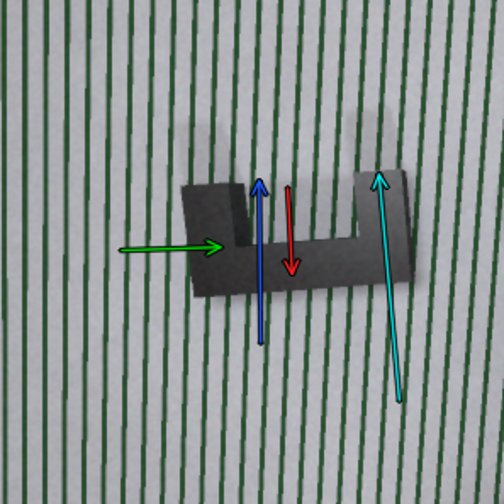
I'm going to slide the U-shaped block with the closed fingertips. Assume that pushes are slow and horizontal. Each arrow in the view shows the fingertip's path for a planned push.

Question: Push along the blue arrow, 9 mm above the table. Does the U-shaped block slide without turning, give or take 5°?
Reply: No.
